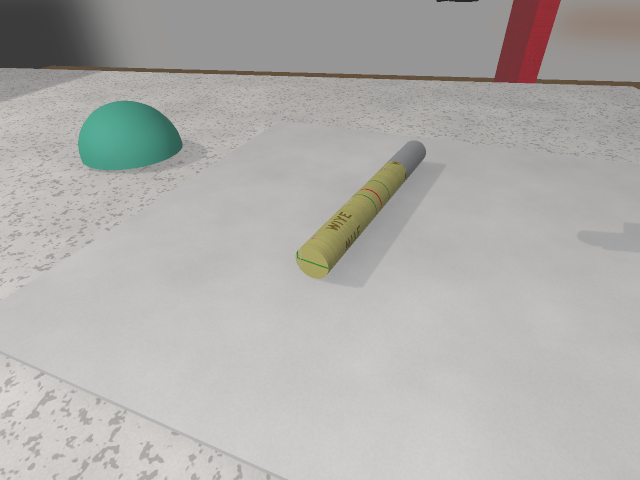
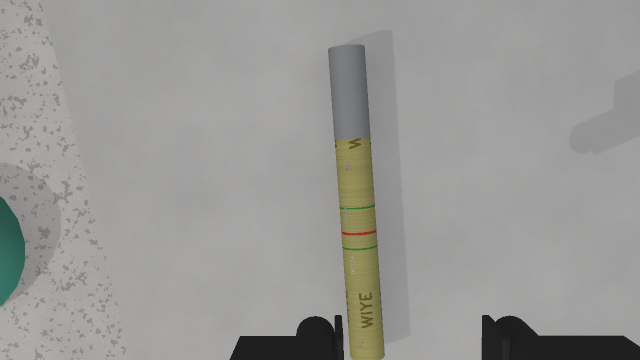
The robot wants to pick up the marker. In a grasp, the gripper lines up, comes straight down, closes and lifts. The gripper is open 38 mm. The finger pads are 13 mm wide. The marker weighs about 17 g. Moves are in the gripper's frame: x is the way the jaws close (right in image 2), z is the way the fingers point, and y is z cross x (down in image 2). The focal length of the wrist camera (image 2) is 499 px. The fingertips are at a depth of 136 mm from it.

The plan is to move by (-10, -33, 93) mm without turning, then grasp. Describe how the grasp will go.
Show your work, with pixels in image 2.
Open fingertips: (313, 185) and (397, 184)
Their height above the table: 6 mm
Way in: clear.
The fingers overlap it by 10 mm from their tips.
Width at the pads: 16 mm
Once gripped, the pads press on it head-on.
Weight: about 17 g
Center of mass: (357, 204), 9 mm horizontally from the middle of where it's gripped
The pads can hold that.
Answer: It's held firmly, and lifts cleanly.
